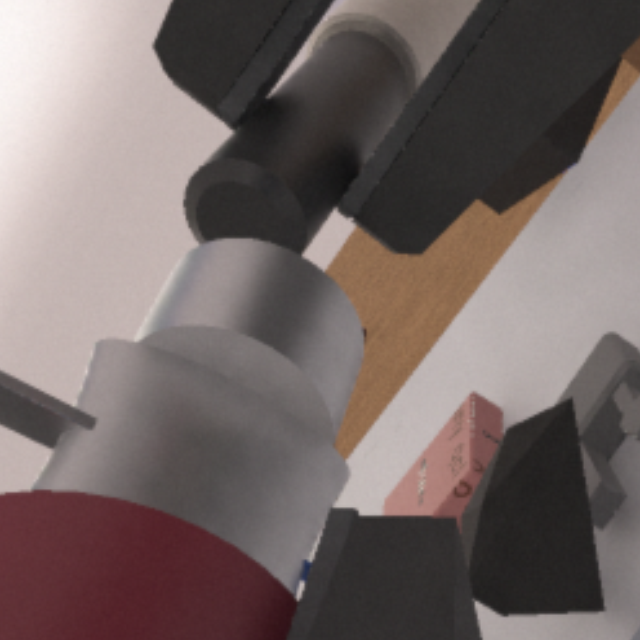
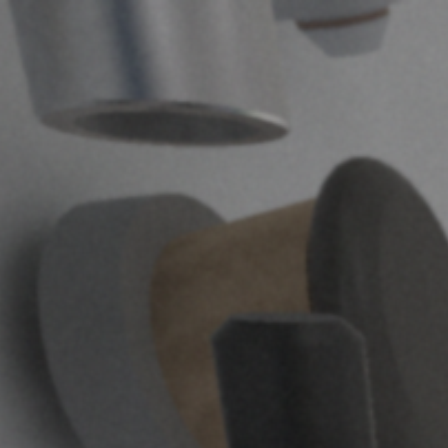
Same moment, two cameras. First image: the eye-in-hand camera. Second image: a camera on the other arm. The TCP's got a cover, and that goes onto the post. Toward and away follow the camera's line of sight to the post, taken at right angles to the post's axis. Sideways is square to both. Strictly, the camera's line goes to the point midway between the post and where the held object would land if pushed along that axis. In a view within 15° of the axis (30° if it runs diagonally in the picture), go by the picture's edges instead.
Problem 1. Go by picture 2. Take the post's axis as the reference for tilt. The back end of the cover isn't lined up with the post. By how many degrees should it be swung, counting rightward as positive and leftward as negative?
+2.2°

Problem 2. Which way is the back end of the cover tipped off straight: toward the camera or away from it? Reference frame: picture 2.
The back end is tipped away from the camera.

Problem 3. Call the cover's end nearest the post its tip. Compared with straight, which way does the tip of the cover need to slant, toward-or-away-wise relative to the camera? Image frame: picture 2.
Away from the camera

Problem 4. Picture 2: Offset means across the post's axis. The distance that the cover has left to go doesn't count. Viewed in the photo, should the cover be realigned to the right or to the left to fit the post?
Right
